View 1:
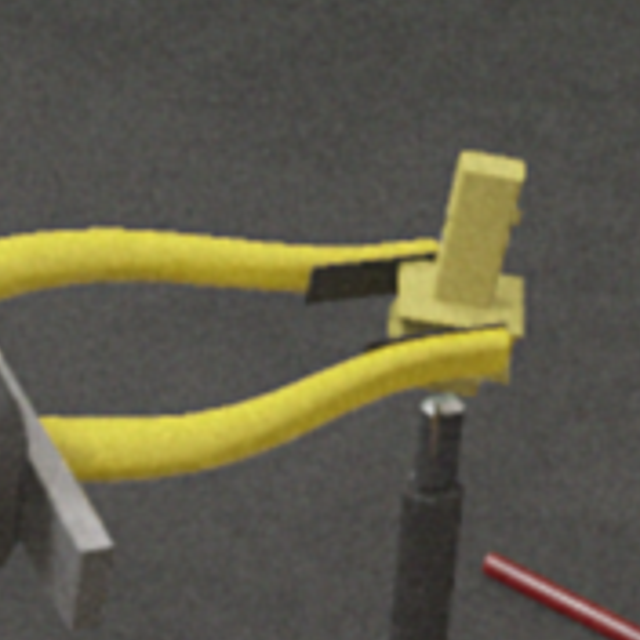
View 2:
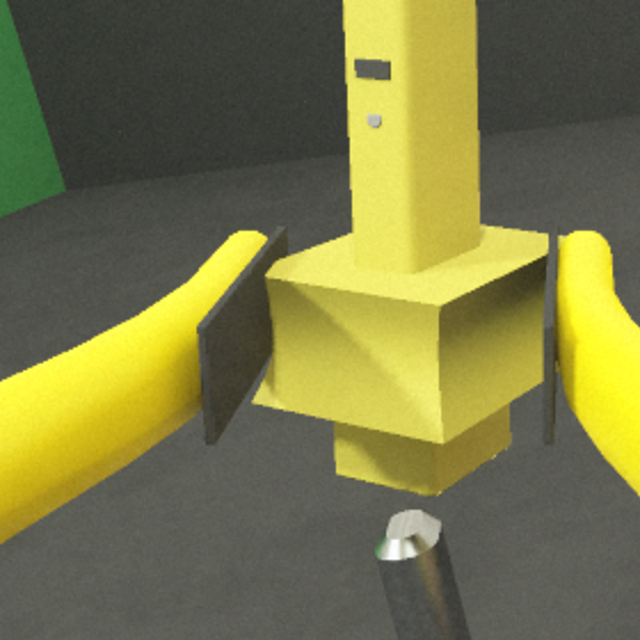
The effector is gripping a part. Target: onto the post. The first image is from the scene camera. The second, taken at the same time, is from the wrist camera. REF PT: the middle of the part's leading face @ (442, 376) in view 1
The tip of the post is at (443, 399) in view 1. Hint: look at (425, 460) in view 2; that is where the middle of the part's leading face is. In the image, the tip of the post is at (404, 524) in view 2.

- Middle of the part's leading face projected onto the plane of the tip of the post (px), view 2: (443, 531)
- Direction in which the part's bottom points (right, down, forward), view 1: [-0.30, 0.80, 0.52]
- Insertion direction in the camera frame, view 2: [0.21, 0.94, 0.26]
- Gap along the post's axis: 8.1 mm
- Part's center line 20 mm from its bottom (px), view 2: (419, 270)
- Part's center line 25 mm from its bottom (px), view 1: (464, 283)
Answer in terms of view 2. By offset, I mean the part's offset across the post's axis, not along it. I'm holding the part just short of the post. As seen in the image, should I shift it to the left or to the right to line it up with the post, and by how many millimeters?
To the left, 3.7 mm
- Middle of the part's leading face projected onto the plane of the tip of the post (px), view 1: (438, 410)
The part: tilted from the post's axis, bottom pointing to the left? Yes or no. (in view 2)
Yes
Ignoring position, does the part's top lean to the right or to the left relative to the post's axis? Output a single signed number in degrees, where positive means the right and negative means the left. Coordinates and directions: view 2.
+12
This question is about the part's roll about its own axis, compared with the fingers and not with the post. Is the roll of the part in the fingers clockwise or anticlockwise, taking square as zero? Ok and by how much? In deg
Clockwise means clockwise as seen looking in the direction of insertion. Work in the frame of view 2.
28° clockwise
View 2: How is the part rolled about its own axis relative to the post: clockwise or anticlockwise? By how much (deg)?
28° clockwise
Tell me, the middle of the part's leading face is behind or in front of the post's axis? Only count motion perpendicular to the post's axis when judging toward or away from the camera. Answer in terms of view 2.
In front
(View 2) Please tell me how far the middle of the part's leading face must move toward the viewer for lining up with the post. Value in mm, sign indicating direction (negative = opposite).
-4.5
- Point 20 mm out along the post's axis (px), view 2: (358, 348)
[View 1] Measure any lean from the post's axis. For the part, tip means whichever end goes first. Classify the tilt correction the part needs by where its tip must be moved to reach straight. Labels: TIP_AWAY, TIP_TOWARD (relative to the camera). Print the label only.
TIP_TOWARD
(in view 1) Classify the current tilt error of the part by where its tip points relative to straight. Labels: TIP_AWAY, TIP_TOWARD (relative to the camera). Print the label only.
TIP_AWAY
